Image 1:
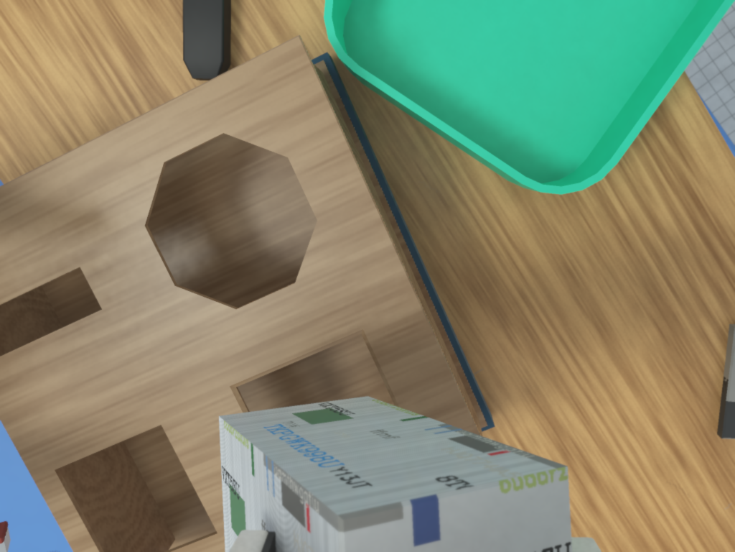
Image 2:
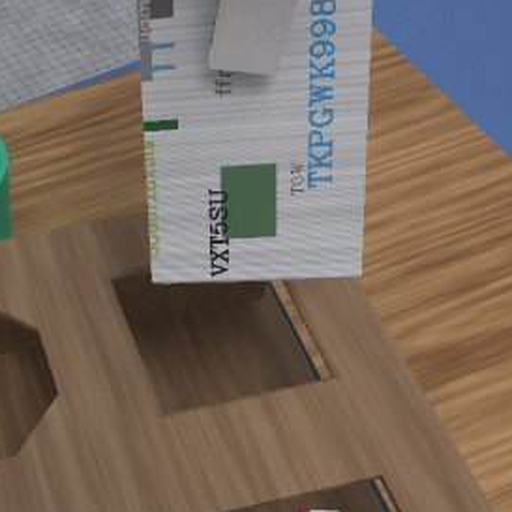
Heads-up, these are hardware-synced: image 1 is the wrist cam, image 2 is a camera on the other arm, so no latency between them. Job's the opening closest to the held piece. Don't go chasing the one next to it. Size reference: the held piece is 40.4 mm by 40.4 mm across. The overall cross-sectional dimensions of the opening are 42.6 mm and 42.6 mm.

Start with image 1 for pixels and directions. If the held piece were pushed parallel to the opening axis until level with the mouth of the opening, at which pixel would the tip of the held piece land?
[318, 433]

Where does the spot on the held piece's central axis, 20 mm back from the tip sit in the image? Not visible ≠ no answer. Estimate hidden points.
[327, 506]

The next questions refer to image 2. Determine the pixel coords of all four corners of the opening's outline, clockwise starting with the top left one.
[110, 276], [266, 244], [335, 374], [163, 412]

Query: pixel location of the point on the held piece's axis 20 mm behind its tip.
[252, 159]

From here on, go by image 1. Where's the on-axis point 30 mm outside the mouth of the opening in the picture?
[310, 469]

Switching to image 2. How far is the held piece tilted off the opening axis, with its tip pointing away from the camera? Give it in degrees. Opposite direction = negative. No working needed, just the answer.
-28.2

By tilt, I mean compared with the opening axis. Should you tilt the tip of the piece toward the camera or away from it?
away

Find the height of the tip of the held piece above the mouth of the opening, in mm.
31.3

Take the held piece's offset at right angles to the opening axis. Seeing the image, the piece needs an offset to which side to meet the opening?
The left

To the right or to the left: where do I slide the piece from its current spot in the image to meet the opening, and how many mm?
To the left, 3.6 mm

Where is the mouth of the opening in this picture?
[217, 323]

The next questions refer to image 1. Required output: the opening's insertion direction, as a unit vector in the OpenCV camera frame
[0.08, -0.17, 0.98]

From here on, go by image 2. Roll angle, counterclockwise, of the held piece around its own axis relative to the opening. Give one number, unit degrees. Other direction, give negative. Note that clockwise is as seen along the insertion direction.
-23.6

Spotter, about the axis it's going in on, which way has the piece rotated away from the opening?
Clockwise

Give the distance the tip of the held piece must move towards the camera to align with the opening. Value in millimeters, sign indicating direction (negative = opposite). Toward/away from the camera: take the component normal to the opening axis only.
-2.2

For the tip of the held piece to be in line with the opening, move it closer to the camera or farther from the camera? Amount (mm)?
2.2 mm farther

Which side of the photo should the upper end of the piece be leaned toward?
The right.

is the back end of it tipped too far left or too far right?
left

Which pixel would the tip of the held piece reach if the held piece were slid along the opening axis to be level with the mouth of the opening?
[230, 333]

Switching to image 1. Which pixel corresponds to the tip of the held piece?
[300, 483]

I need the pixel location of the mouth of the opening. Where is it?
[326, 423]

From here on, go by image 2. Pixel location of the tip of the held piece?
[252, 249]

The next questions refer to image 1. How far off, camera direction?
4.0 mm too far from the camera.

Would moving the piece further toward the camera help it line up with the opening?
Yes
